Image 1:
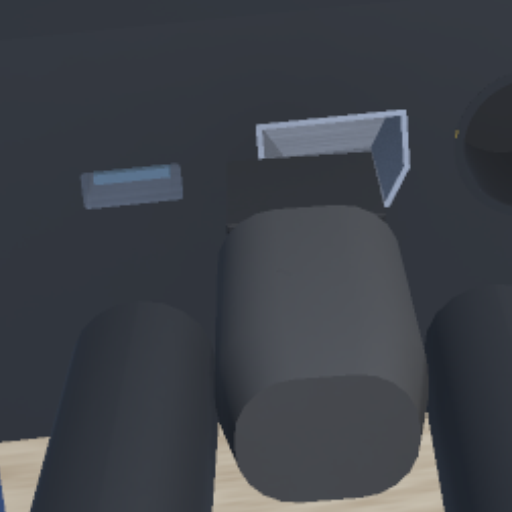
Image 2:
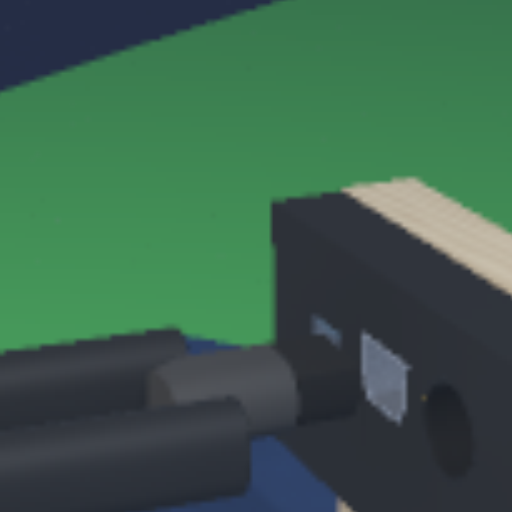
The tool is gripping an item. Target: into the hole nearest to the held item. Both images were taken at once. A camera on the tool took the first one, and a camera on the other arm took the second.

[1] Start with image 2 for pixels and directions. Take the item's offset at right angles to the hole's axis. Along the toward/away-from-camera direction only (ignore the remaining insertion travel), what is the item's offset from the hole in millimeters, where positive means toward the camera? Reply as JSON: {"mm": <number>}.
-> {"mm": -4.3}
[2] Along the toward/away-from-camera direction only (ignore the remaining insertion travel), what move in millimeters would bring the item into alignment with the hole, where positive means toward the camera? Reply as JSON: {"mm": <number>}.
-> {"mm": 4.3}
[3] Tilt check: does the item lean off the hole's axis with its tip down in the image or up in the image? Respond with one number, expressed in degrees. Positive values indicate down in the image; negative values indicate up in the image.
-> 1
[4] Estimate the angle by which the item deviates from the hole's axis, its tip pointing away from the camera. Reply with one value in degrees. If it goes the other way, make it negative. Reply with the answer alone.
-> -1
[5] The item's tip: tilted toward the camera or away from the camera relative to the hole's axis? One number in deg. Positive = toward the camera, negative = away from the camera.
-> 1
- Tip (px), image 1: (301, 198)
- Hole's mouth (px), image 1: (334, 164)
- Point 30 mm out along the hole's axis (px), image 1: (367, 322)
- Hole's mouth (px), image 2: (383, 379)
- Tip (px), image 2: (342, 376)
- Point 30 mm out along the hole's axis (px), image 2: (244, 406)
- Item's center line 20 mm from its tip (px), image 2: (249, 392)
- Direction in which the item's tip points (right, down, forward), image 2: [0.94, -0.18, 0.28]
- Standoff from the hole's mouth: 6.7 mm
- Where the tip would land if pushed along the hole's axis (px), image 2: (372, 371)
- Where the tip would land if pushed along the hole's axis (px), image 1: (297, 169)
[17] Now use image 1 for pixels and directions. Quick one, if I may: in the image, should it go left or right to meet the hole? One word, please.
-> right
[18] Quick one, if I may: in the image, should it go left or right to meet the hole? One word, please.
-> right
